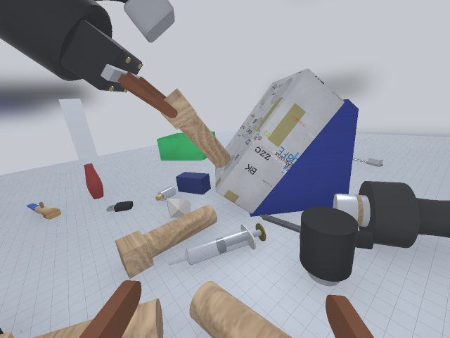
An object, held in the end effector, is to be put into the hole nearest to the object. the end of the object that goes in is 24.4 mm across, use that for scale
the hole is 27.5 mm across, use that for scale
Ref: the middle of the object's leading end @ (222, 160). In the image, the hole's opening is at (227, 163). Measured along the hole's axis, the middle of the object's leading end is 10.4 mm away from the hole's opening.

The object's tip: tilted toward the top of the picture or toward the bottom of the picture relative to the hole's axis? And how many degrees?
Down, 11.1°
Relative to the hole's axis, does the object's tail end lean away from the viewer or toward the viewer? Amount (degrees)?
Toward, 30.3°
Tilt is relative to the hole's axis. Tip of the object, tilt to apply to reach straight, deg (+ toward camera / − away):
30.3°
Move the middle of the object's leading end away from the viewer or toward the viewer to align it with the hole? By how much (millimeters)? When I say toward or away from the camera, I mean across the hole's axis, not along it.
Hard to tell from this view: probably between 4.0 mm away and 31.0 mm away. A closer look or another angle would help.
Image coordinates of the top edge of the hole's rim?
(233, 155)
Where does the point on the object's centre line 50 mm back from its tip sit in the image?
(200, 135)
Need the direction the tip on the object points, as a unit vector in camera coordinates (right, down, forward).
[0.50, 0.54, 0.68]
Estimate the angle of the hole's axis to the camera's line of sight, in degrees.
77.4°
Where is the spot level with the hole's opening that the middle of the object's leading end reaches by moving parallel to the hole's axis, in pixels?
(228, 164)
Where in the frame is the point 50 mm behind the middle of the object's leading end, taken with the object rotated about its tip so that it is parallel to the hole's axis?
(190, 138)
